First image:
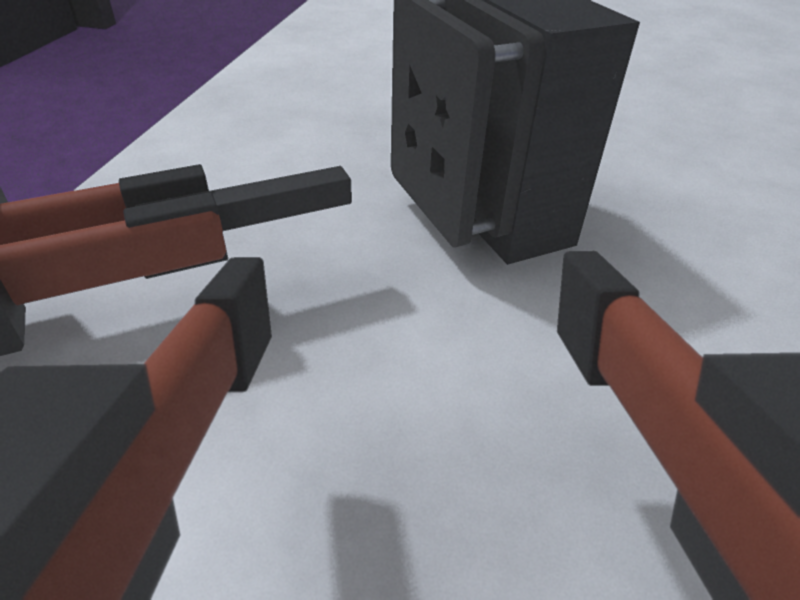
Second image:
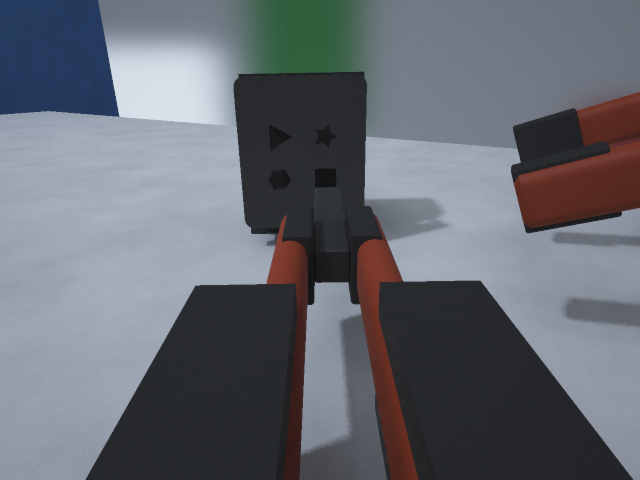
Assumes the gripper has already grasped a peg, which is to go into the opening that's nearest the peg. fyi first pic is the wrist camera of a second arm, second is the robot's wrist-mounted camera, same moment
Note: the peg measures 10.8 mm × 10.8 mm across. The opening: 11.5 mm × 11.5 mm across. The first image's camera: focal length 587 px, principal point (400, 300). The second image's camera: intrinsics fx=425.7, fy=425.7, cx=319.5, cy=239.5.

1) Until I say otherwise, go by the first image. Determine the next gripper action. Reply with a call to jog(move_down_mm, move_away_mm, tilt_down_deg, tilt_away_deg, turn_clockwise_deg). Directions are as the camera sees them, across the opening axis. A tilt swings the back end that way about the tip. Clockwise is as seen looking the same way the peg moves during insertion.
jog(0.0, -0.1, 0, 0, 0)
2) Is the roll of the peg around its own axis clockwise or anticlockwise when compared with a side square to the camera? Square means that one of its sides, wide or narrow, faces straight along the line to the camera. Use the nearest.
Clockwise
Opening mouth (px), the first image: (437, 166)
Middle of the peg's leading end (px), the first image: (347, 184)
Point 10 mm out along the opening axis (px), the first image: (413, 171)
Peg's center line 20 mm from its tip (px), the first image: (293, 195)
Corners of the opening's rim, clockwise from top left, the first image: (431, 145), (445, 159), (443, 186), (429, 172)
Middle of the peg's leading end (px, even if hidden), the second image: (327, 198)
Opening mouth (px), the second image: (325, 179)
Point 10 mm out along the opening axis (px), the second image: (326, 184)
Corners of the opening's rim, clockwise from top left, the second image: (314, 168), (336, 168), (336, 189), (315, 190)
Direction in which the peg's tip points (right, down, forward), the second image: [0.00, -0.37, 0.93]
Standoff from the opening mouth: 37 mm
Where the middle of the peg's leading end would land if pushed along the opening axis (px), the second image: (325, 179)
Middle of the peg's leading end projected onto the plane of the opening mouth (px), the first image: (437, 166)
